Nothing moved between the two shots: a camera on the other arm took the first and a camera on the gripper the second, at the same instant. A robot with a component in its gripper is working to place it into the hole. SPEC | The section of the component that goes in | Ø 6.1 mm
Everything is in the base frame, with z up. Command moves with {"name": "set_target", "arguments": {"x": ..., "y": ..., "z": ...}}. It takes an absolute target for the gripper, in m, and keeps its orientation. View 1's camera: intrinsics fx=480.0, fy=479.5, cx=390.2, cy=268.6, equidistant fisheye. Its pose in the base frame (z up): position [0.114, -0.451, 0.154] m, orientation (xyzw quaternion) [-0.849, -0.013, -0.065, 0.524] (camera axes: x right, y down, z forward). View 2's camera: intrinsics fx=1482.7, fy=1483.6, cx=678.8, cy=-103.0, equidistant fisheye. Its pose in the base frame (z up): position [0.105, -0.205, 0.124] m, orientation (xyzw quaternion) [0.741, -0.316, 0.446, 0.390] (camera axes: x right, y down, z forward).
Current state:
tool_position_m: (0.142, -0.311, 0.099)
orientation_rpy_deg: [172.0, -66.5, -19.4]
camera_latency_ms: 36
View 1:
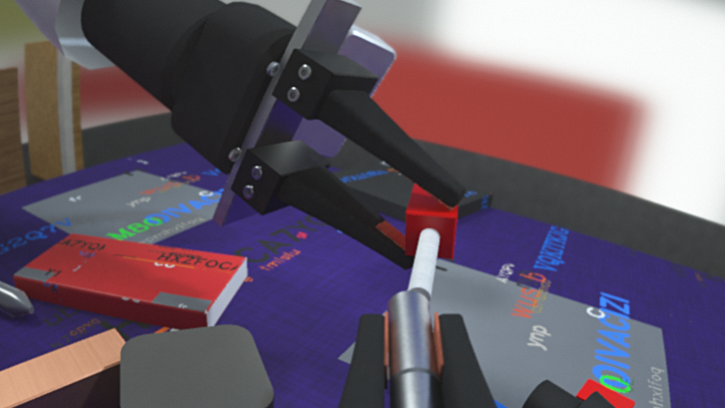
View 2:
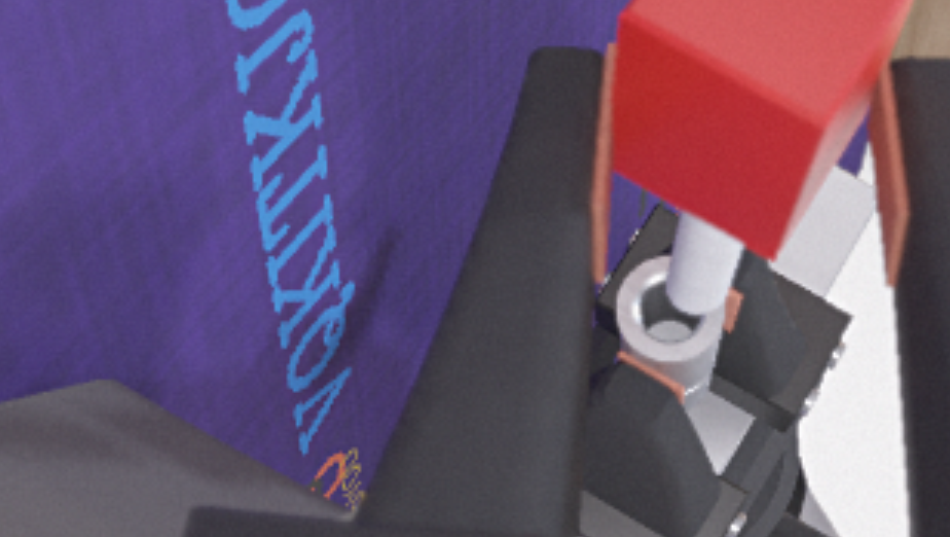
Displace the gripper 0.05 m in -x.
{"name": "set_target", "arguments": {"x": 0.092, "y": -0.311, "z": 0.099}}
